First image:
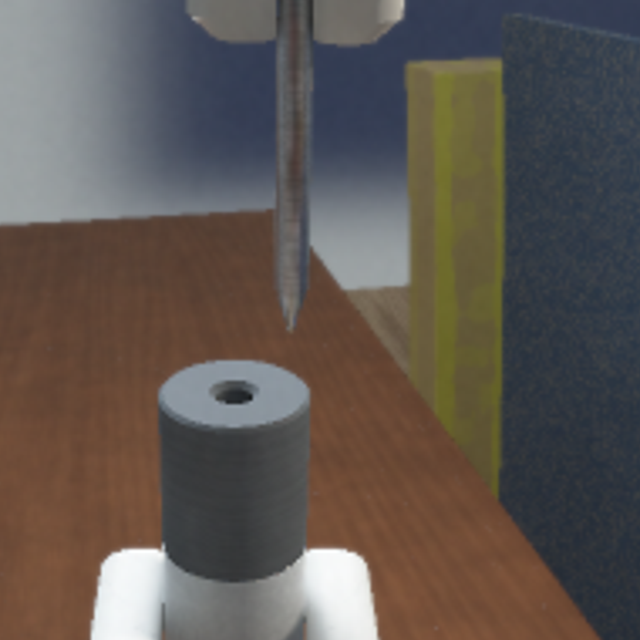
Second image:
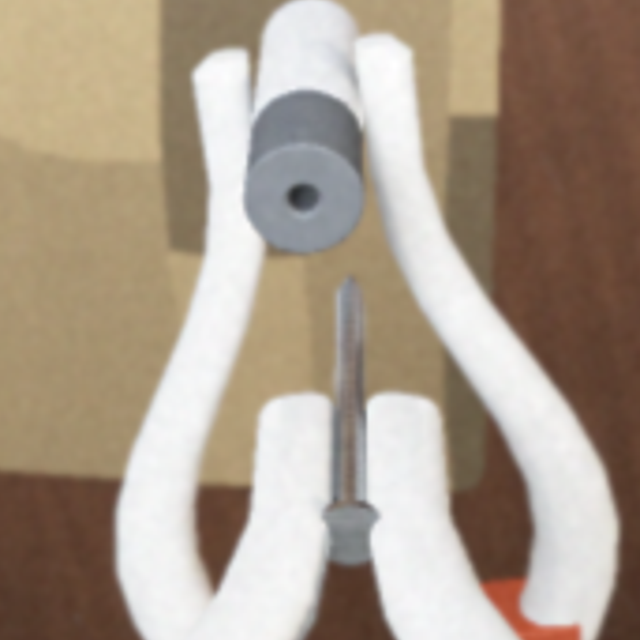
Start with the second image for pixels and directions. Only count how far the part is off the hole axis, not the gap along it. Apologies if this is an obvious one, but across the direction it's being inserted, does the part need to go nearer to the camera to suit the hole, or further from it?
nearer

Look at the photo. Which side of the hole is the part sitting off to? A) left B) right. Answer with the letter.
B

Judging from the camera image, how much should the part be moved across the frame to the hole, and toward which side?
5.6 mm toward the left

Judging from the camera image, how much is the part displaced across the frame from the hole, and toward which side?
5.6 mm toward the right
